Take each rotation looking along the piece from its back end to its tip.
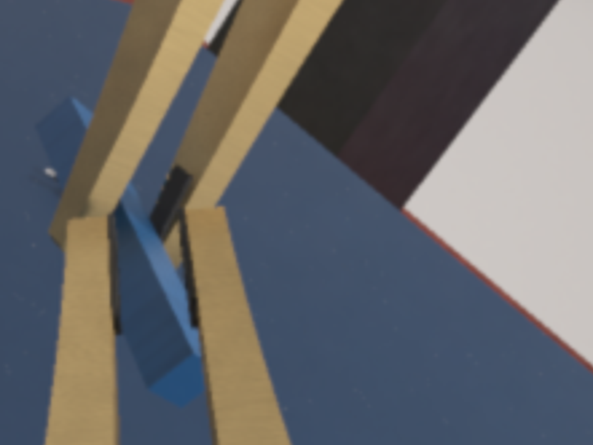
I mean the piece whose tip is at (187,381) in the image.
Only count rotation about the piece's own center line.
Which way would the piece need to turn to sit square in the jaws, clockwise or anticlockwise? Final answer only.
Clockwise
